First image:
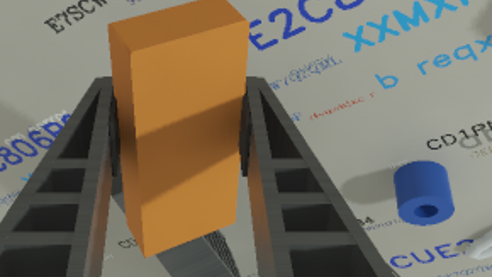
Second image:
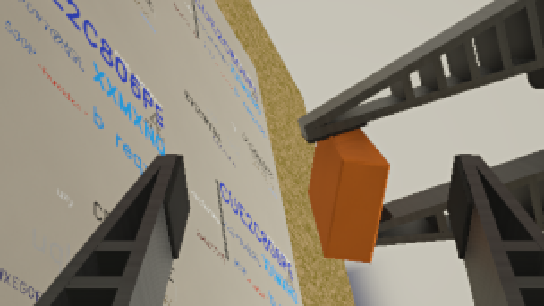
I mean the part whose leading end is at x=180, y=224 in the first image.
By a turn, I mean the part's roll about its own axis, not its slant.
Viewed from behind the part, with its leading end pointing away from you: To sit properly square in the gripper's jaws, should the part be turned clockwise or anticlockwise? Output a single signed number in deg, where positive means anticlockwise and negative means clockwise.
-25
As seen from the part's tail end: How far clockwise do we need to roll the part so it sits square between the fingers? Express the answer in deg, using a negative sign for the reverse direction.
25
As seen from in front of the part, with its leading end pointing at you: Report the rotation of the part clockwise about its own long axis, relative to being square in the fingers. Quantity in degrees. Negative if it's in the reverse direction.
25
